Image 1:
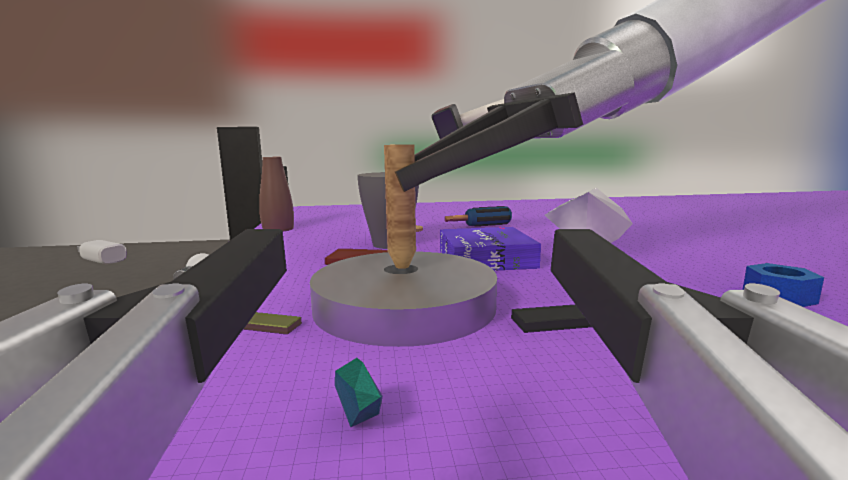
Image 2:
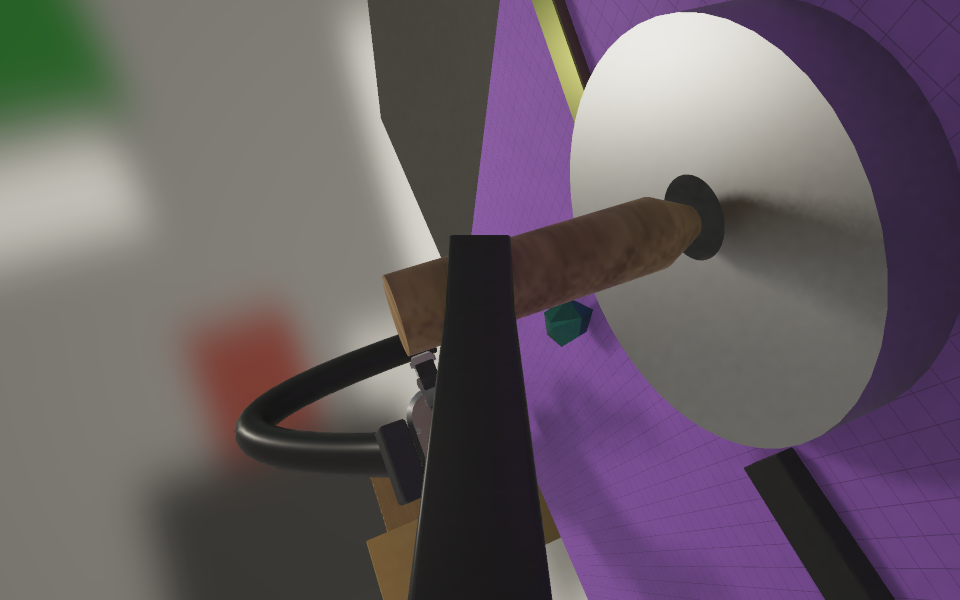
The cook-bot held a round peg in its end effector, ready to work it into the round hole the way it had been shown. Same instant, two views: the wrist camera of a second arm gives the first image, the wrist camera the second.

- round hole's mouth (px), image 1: [401, 269]
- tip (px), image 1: [402, 266]
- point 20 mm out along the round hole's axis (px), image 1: [400, 243]
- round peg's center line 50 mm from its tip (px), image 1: [400, 200]
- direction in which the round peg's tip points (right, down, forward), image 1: [0.02, 0.97, 0.23]
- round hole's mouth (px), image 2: [692, 218]
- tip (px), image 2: [689, 221]
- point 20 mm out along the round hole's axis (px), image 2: [634, 237]
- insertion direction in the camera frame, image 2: [0.92, -0.31, 0.24]
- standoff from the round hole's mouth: 2 mm
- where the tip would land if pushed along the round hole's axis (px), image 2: [694, 220]
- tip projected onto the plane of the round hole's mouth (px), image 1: [402, 268]
